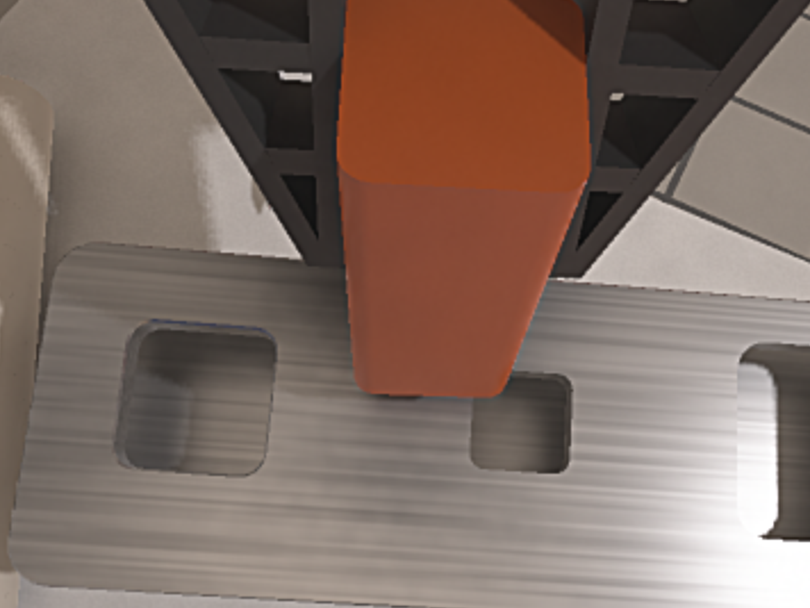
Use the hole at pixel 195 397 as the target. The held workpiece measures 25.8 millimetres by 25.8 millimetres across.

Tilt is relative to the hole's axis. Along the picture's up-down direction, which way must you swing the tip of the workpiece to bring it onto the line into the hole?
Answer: Upward
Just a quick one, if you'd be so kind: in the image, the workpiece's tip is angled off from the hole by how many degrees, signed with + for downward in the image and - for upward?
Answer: +10°
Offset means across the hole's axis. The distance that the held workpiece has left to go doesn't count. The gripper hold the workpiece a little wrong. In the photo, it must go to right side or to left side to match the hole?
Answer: Left side
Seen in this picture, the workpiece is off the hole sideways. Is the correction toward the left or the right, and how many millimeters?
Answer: Toward the left, 43.0 mm
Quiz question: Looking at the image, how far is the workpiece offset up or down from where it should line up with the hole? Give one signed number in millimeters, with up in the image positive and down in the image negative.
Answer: +10.7 mm
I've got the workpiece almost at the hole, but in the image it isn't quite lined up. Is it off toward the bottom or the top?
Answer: top
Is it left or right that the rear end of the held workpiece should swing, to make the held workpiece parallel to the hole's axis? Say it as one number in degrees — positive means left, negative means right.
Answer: 1
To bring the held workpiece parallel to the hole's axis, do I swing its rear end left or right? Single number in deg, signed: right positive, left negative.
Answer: -1
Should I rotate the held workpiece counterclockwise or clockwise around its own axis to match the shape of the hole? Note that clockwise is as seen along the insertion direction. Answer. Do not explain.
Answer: Clockwise
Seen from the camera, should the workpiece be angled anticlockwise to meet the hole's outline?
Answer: No
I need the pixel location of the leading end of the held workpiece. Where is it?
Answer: (431, 324)
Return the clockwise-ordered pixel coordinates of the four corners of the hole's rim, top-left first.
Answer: (131, 319), (278, 331), (261, 476), (109, 466)
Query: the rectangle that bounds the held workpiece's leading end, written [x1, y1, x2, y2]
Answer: [352, 253, 506, 398]
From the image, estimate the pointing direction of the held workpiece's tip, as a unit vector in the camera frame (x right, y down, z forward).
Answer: [-0.10, 0.38, 0.92]
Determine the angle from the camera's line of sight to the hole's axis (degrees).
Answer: 14°
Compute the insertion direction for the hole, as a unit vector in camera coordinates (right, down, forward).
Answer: [-0.08, 0.21, 0.97]
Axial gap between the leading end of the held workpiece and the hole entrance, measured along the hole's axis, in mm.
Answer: Can't tell exactly when looking along the axis: probably 1 to 20 mm. A look from the side would help.
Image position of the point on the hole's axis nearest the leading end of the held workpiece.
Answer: (172, 383)
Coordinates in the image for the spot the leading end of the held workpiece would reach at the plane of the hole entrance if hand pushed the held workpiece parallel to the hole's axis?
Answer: (429, 343)
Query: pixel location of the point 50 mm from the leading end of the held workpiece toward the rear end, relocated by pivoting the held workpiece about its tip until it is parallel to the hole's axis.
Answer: (445, 237)
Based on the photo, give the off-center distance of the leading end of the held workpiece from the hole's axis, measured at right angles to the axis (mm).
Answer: 44.3 mm
